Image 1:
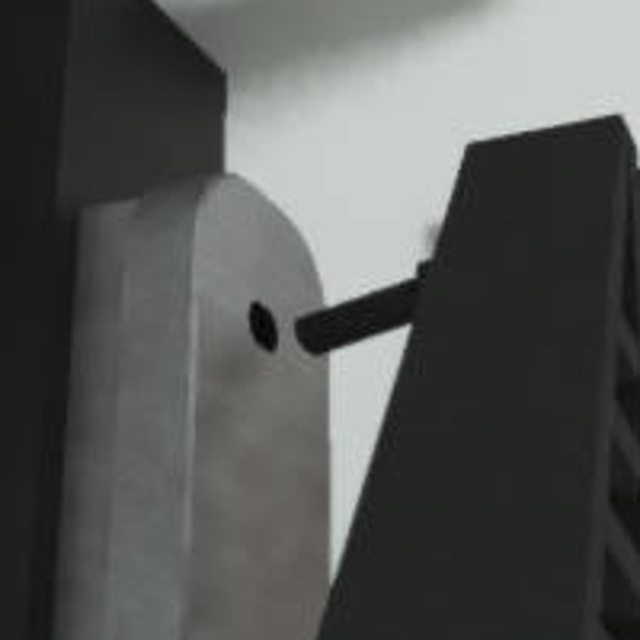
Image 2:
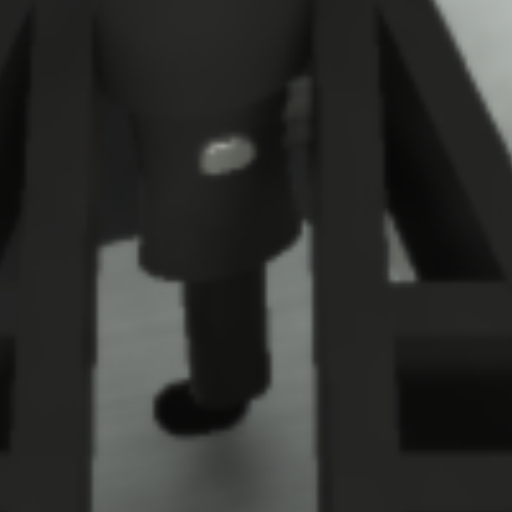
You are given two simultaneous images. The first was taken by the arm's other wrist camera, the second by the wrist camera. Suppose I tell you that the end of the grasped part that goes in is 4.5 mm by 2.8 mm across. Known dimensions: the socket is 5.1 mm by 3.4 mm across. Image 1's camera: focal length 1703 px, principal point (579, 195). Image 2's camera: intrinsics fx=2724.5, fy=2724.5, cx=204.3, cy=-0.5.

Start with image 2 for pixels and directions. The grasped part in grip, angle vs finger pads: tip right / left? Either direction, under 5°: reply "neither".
neither
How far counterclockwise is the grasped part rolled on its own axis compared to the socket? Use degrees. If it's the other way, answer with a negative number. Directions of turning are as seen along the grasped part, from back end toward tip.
+4
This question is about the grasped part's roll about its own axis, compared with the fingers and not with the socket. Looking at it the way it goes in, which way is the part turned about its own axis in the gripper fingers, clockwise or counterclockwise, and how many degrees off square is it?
17° counterclockwise
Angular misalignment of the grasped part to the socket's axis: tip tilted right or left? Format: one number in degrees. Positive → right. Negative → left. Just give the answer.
+3
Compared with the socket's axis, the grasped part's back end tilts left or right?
Left
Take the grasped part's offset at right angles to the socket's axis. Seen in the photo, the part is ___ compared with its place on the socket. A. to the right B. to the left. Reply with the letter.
A
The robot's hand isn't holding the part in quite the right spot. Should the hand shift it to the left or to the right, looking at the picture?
It should shift it to the left.
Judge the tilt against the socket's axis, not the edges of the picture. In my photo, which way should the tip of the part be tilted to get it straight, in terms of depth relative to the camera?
Away from the camera
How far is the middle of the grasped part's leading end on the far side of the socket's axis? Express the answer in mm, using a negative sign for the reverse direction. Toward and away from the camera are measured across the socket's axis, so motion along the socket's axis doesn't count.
-1
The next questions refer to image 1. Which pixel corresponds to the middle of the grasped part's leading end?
(305, 338)
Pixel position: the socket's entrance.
(263, 327)
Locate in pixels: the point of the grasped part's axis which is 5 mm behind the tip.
(362, 318)
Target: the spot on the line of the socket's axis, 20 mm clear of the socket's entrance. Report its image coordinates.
(500, 285)
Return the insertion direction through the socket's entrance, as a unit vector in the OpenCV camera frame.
[-0.96, 0.18, 0.22]
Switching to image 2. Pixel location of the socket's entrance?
(201, 405)
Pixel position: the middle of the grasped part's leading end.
(231, 386)
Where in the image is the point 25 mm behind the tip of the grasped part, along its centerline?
(206, 53)
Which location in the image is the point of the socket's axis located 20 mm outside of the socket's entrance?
(200, 200)
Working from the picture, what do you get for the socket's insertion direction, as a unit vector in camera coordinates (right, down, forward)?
[0.00, 0.63, 0.78]
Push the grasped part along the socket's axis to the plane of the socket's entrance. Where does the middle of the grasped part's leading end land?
(230, 414)
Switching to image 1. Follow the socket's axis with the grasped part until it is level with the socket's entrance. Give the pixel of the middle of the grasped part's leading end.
(271, 343)
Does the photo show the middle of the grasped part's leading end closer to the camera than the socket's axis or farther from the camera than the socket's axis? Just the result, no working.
Farther
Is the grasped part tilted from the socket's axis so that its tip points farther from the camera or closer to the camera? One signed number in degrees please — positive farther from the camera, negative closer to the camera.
-3
